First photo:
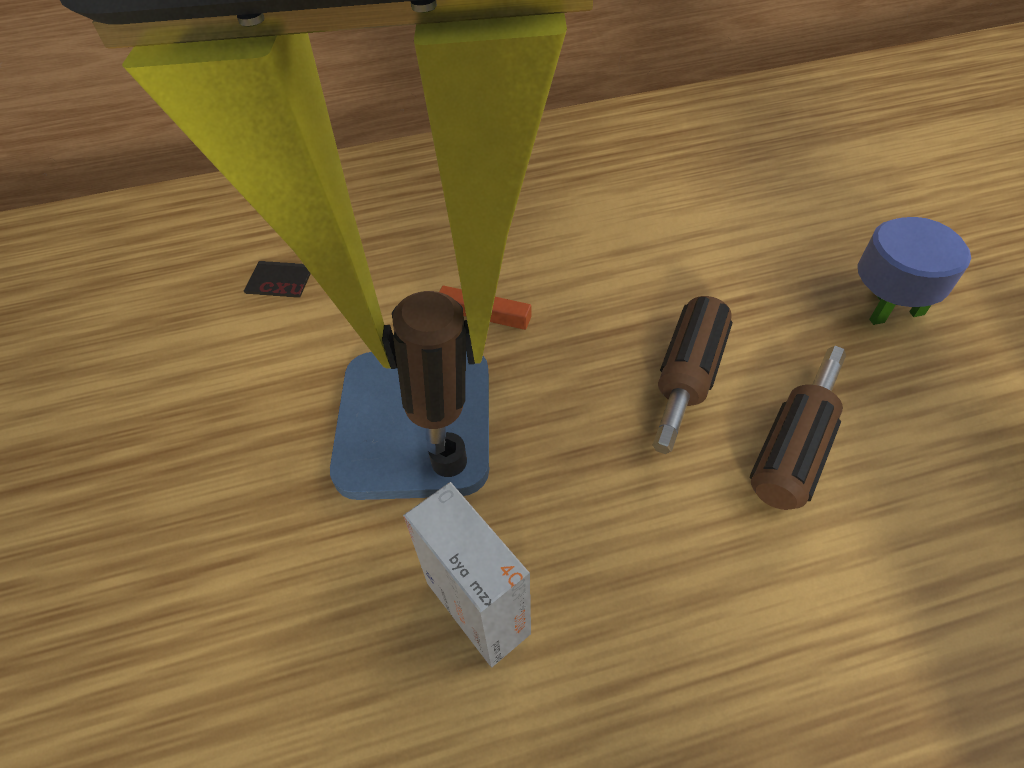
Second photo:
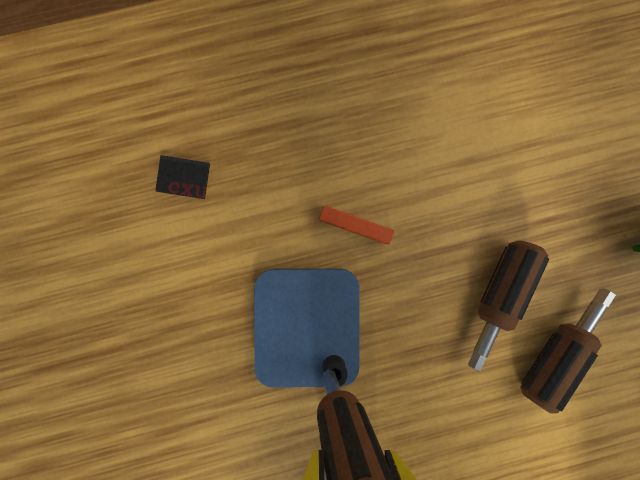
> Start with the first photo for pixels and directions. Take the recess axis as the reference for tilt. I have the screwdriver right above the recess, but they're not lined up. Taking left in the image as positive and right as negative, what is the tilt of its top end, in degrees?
-4°
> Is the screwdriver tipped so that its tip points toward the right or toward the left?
Its tip points toward the left.
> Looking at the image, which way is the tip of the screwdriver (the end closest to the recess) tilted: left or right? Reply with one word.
left
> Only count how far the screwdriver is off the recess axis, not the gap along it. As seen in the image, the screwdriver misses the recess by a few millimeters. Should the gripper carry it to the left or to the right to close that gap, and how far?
To the right, 4.0 mm
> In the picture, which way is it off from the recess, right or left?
left
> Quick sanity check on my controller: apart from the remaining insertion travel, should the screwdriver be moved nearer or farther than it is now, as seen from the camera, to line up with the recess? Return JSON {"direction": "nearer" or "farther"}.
{"direction": "nearer"}
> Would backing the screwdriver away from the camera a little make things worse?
Yes
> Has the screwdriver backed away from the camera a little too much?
Yes
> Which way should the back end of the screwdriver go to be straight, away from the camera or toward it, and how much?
Away from the camera, 4 degrees.
